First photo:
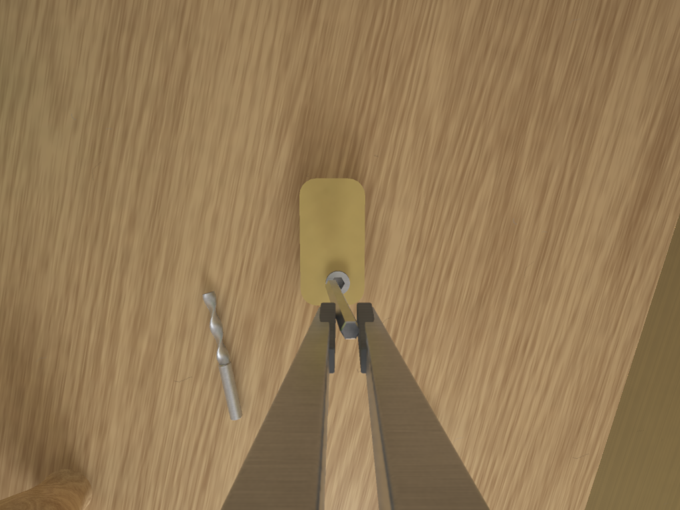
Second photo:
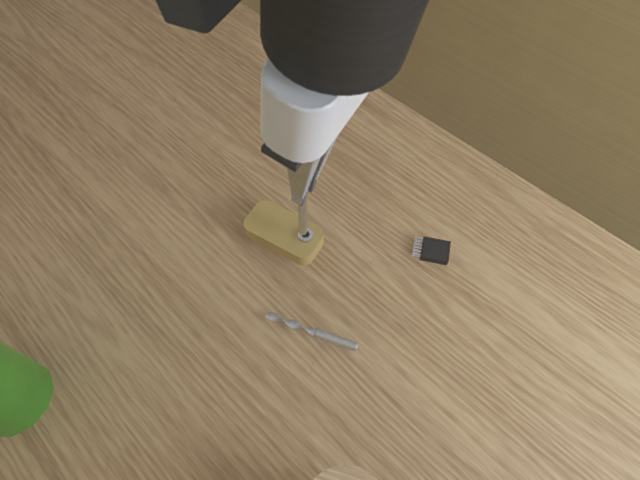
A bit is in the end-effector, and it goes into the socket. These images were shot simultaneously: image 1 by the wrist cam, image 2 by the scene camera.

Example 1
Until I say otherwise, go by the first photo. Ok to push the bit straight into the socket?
Not yet. Tilt the bit's tail end 4° left, pivoting on its tip. Move the bit 3.7 mm right. Then slide it straight in.
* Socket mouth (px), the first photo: (337, 283)
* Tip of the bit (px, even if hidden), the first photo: (331, 285)
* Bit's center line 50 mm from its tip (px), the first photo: (342, 311)
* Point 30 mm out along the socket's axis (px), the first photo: (340, 294)
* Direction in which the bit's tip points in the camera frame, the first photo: [-0.11, -0.14, 0.98]
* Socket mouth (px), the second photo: (305, 234)
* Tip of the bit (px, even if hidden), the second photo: (302, 232)
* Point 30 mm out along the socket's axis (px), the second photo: (304, 216)
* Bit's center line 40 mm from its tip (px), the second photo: (302, 205)
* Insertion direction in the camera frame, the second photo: [0.02, 0.50, 0.87]
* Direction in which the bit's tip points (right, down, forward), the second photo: [-0.03, 0.53, 0.84]
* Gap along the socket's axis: 9.1 mm
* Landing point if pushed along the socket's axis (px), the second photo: (303, 237)
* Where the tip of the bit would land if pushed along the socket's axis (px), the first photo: (331, 282)

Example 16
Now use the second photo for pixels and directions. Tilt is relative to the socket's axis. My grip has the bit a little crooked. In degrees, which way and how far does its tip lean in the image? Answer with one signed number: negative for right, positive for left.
3°

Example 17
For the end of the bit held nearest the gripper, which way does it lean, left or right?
right
